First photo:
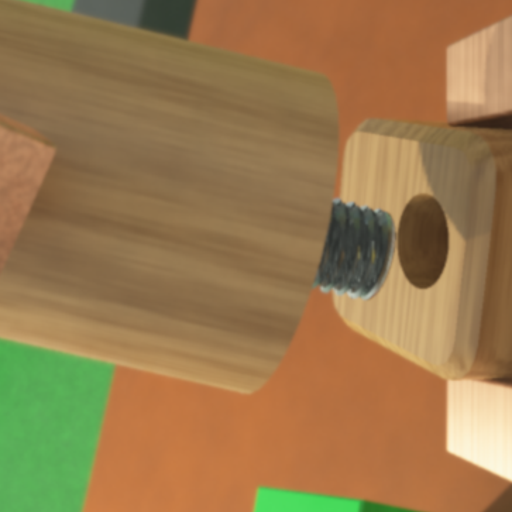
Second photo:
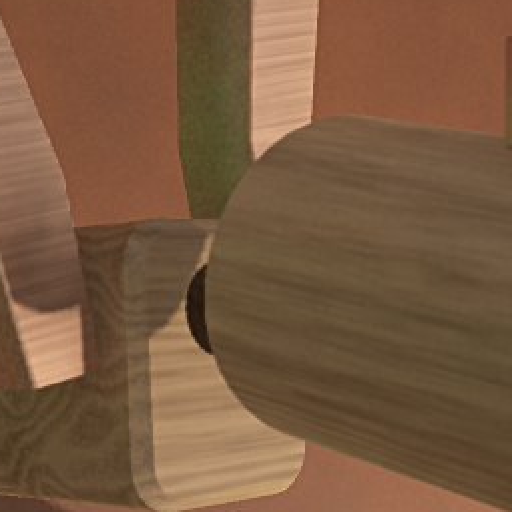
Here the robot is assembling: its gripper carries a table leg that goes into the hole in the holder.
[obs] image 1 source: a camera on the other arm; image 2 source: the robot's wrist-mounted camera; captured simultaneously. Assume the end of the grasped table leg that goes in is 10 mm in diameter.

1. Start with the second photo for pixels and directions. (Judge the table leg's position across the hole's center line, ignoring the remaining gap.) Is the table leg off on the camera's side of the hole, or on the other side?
the other side

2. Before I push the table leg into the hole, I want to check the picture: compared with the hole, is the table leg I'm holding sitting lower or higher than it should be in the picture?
higher

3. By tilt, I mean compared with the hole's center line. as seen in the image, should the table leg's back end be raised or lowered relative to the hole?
it should be raised.

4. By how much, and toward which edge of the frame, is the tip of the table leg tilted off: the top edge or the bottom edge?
11° toward the top edge

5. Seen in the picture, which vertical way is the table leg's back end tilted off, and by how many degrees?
Down, 11°

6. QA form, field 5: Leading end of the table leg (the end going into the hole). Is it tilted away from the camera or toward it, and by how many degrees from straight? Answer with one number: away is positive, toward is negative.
11°

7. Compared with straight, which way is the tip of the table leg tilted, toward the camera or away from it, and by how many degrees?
Away from the camera, 11°
